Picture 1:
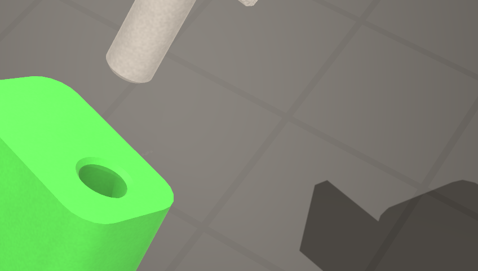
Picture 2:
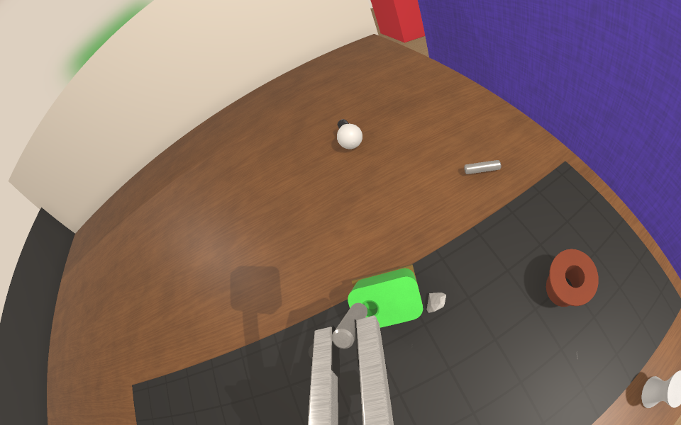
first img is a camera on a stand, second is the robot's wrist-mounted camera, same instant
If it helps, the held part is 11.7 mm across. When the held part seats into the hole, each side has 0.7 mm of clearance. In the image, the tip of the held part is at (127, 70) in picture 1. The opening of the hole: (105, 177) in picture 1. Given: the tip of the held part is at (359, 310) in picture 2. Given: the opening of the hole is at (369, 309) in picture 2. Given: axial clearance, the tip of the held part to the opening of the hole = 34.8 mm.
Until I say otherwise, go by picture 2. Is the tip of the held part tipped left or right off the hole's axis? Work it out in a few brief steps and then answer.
Tip at (359, 310)
30 mm back along its center line: (348, 328)
If it were straight, that would be at (351, 327)
The difference has a component of 2.4 px left
At about 1.79 px/mm, that's 2.4 / 1.79 = 1.3 mm
Its tail end leans asin(1.3 / 30) = 2° that way, so its tip points right
=> right
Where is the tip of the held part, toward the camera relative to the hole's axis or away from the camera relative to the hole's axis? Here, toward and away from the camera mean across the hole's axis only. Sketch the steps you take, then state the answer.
Picture 2: tip at (359, 310), hole at (369, 309)
Picture 1: tip at (127, 70), hole at (105, 177)
Let g be the gap along the axis, d the offset away from picture 2's camera, and s the offset to the right in picture 2
s ≈ -6.7 mm
In picture 2 it looks 2.6 mm out along the axis: 0.34 g + 0.94 d + 0.04 s = 2.6
In picture 1 it looks 24.1 mm out along the axis: 0.84 g + 0.21 d + 0.5 s = 24.1
Solving: g = 35.1 mm, d = -9.6 mm
=> toward
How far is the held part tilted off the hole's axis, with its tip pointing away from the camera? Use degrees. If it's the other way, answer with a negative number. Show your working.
Tip at (359, 310)
30 mm back along its center line: (348, 328)
If it were straight, that would be at (351, 327)
The difference has a component of 1.5 px away from the camera
At about 1.59 px/mm, that's 1.5 / 1.59 = 0.9 mm
Its tail end leans asin(0.9 / 30) = 2° that way, so its tip points toward the camera
=> -2
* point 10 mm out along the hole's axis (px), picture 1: (120, 146)
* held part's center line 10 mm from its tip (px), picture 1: (145, 36)
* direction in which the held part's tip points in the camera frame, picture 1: [-0.47, 0.74, 0.48]
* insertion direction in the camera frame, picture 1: [-0.43, 0.78, 0.46]
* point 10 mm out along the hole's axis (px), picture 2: (367, 313)
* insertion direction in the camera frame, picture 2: [0.20, 0.02, 0.98]
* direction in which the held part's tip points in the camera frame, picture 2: [0.25, 0.01, 0.97]
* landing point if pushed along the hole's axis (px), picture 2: (365, 296)
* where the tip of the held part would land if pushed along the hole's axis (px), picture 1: (72, 185)
